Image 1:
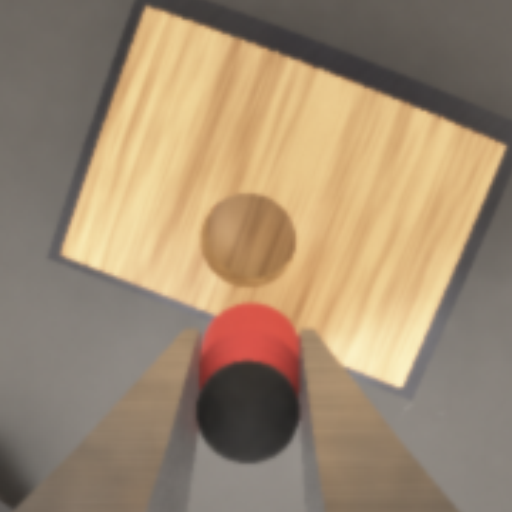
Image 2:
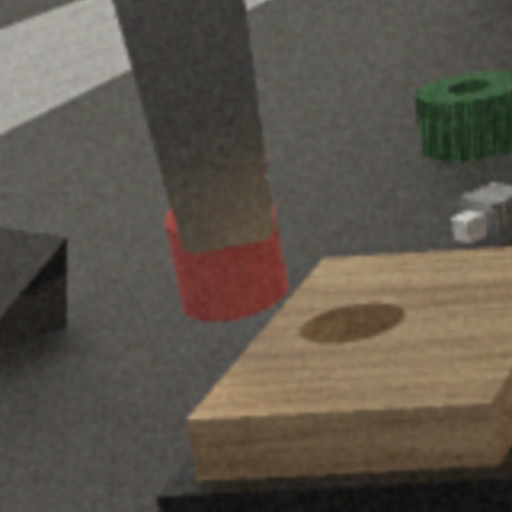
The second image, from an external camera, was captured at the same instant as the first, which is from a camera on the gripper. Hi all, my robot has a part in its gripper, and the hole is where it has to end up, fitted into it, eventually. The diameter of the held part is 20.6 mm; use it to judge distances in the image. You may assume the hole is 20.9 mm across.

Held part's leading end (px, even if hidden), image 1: [251, 348]
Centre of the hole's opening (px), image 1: [248, 240]
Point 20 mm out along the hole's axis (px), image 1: [237, 259]
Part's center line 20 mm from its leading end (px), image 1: [249, 382]
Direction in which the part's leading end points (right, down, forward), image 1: [0.00, -0.31, 0.95]
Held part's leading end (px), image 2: [236, 298]
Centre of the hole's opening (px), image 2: [352, 323]
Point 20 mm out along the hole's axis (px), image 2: [338, 227]
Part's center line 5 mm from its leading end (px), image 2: [231, 275]
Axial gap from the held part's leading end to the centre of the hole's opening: 0.0100 m
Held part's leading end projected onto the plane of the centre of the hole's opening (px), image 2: [243, 346]
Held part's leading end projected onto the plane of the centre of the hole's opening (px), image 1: [255, 335]
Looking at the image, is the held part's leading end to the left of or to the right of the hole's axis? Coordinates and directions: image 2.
Left
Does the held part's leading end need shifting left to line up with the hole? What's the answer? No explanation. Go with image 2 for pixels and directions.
No
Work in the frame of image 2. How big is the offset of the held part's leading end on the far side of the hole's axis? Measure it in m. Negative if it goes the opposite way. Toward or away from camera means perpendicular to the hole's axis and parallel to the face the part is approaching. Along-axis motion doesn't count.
-0.0014
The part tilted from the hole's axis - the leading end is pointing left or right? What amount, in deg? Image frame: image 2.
2 degrees right
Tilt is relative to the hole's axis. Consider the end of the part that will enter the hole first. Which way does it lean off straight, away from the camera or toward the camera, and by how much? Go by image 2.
Away from the camera, 5°
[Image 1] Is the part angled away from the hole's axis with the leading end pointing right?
No
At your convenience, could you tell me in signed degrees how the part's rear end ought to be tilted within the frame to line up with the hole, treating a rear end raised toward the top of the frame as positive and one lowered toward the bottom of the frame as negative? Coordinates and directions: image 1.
+2°
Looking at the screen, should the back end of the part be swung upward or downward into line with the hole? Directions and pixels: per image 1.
upward
